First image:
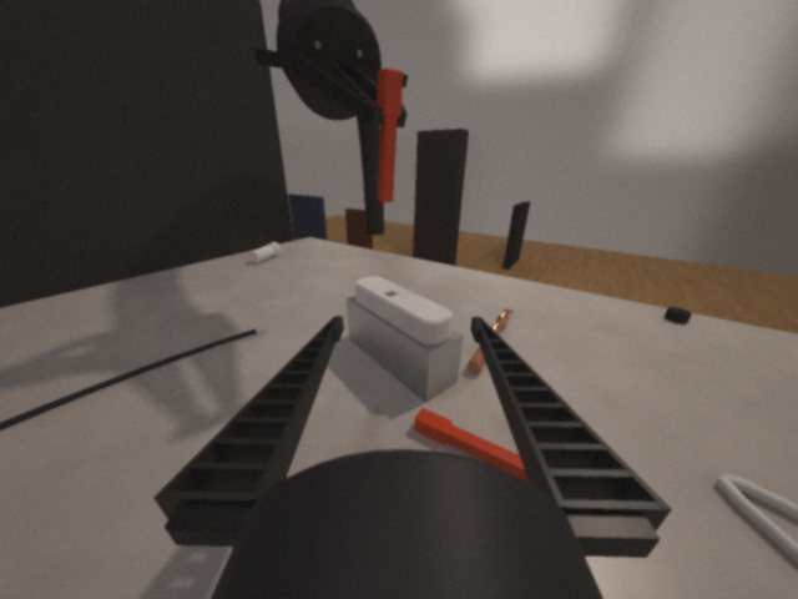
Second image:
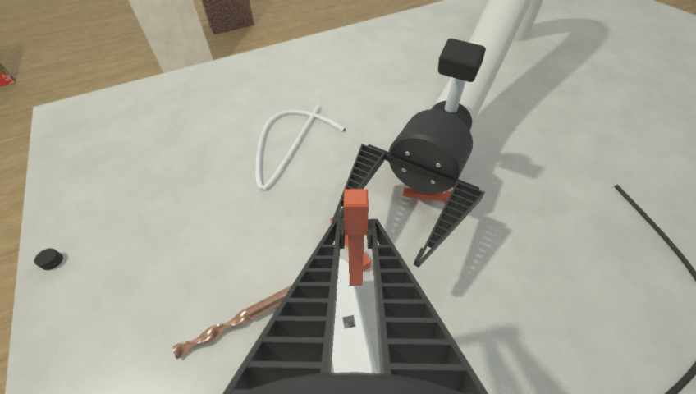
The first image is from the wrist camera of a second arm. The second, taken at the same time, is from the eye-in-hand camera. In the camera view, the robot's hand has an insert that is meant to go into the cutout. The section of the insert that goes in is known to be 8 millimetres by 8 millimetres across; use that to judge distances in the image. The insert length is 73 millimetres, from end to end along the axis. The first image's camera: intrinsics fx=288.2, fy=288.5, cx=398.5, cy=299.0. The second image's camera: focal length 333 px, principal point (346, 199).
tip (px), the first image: (385, 201)
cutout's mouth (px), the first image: (390, 293)
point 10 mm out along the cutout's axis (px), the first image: (390, 282)
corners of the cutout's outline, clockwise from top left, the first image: (382, 293), (391, 290), (398, 293), (389, 296)
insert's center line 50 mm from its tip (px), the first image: (388, 117)
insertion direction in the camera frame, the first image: [-0.01, 0.91, 0.42]
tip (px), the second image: (355, 279)
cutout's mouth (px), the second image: (349, 321)
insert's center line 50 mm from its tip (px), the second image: (356, 228)
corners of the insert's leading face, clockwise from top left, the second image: (349, 274), (362, 274), (362, 285), (349, 285)
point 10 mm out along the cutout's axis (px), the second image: (349, 317)
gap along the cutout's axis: 72.4 mm
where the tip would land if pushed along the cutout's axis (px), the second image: (355, 319)
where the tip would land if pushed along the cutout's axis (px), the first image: (386, 295)
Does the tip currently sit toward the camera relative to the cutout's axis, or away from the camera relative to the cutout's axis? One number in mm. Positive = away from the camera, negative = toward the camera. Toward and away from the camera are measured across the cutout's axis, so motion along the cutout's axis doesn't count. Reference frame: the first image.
-3.3
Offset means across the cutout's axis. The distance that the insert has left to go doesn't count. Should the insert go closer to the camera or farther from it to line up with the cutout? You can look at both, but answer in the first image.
Farther
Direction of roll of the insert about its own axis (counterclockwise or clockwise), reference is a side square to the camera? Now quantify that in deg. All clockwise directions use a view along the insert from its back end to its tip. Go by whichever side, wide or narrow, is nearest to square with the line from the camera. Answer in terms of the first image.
Unclear from this view: somewhere between 9.0° counterclockwise and 61.0° counterclockwise. A closer look or another angle would help.
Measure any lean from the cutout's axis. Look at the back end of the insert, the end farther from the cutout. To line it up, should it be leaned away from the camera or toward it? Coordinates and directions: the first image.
Away
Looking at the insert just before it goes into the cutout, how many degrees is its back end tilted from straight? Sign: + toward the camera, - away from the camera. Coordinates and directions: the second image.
-5.4°
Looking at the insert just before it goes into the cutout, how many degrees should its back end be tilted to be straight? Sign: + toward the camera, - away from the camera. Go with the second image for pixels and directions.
+5.4°
